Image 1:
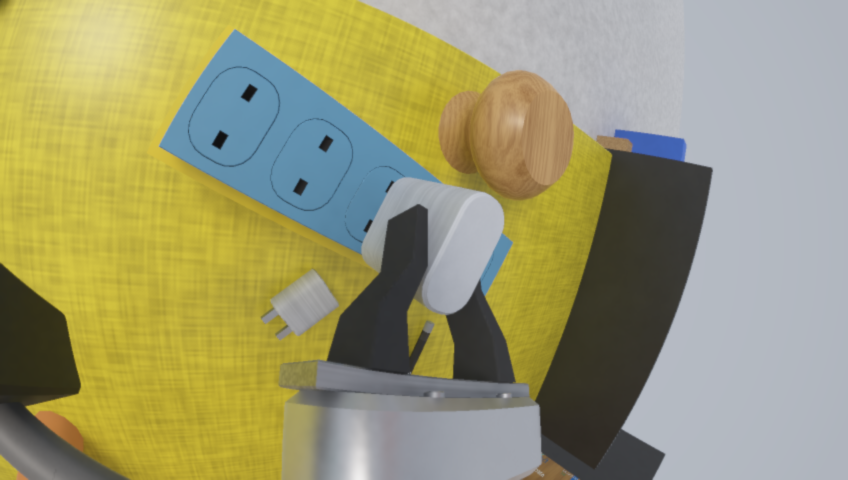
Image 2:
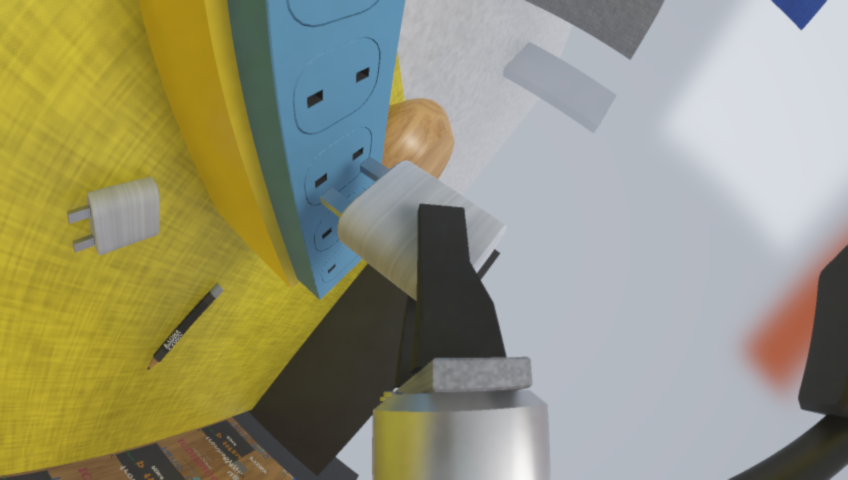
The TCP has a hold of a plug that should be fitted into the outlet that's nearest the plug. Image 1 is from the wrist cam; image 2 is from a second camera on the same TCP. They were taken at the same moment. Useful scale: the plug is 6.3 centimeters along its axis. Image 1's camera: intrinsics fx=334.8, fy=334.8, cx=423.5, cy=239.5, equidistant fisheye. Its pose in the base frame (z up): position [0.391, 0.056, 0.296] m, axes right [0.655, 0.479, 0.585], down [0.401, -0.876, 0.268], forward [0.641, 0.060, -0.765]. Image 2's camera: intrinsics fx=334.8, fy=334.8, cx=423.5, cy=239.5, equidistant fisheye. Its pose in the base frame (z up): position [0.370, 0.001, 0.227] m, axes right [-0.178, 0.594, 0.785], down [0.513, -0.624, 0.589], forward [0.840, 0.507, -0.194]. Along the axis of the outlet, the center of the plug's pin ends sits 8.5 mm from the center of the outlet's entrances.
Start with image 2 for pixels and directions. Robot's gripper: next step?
Tilt the plug's back end 2° further from the camera, pivoting on its tip. Turn it 3° clockwise, as seen from its back end. Move the plug 2.5 mm toward the top of the picture and 5.5 mm further from the camera. Then push it straight in.
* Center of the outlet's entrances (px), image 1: (380, 207)
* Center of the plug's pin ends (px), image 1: (378, 216)
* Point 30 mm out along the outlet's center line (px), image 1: (414, 220)
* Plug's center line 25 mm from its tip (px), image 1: (406, 229)
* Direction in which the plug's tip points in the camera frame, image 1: [-0.56, -0.25, 0.79]
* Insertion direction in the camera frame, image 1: [-0.59, -0.27, 0.77]
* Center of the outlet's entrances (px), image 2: (340, 166)
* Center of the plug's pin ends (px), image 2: (345, 178)
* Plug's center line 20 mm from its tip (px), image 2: (382, 204)
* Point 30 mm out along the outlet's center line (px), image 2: (393, 205)
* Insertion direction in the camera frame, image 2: [-0.78, -0.59, 0.19]
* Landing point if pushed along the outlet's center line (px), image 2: (331, 167)
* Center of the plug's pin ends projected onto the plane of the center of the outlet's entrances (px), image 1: (370, 213)
